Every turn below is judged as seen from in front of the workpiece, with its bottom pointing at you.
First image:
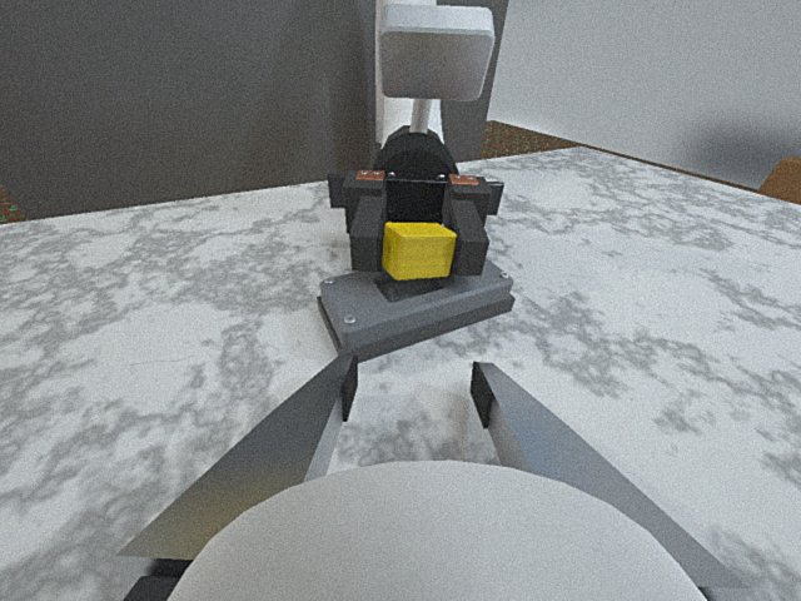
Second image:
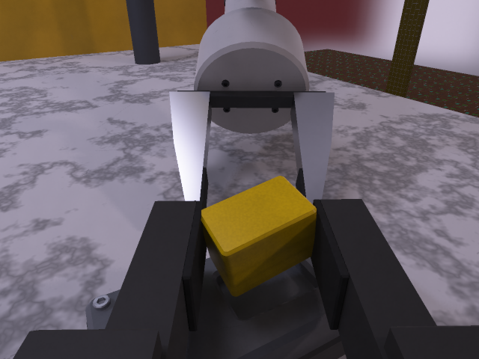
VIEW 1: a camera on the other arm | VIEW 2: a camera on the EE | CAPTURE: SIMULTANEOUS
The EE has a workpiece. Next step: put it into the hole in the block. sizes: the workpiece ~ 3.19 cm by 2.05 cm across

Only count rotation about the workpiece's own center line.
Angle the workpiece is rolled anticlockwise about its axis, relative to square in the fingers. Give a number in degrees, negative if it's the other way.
-27.2
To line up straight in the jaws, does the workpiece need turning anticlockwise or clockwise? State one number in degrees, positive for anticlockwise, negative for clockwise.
27.2
